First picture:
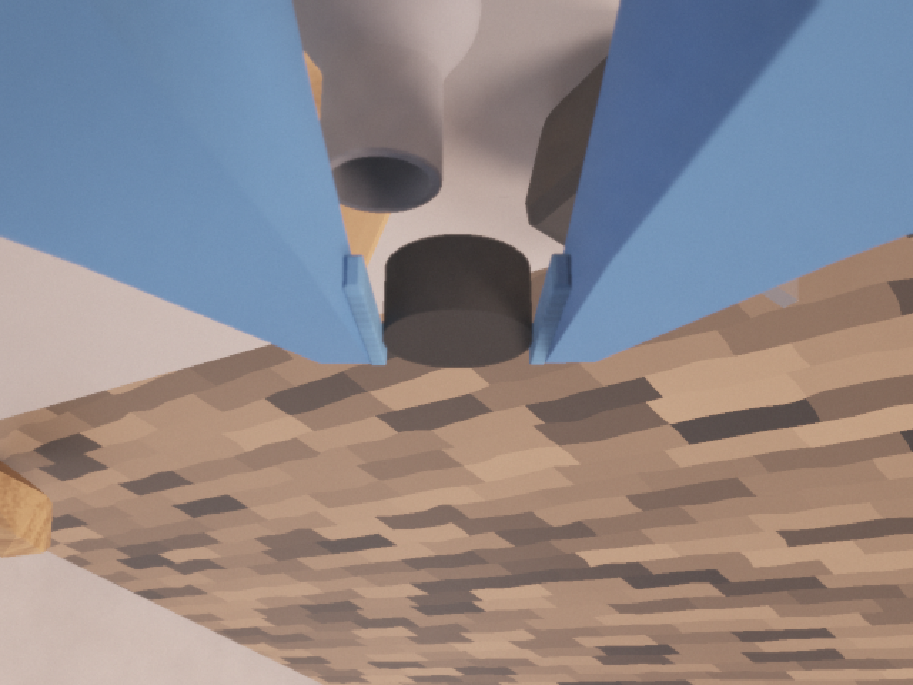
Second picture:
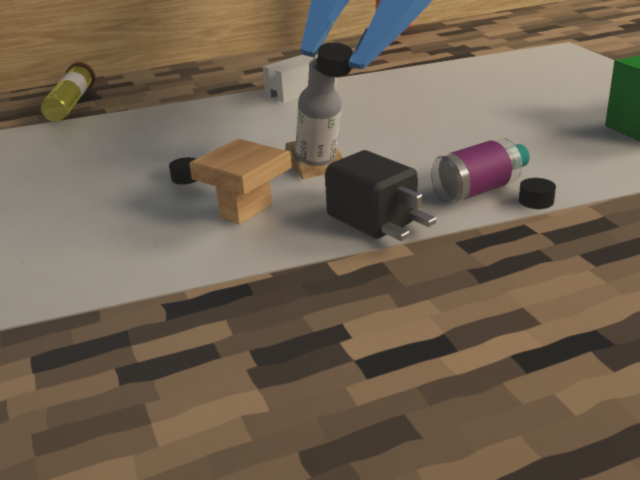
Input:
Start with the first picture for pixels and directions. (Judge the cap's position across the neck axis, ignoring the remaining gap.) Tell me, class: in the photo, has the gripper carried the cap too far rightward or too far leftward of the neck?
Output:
It has carried it too far rightward.
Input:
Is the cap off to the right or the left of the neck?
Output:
It's off to the right.
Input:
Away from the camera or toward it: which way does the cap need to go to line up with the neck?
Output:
toward
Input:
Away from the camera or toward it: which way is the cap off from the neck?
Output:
away
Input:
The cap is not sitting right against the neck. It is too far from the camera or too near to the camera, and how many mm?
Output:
Too far from the camera, by 10.9 mm.
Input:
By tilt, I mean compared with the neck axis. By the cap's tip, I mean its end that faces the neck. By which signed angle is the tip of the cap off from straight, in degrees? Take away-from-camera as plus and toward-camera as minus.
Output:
+2°
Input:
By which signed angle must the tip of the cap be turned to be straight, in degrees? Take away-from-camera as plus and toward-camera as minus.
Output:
-2°
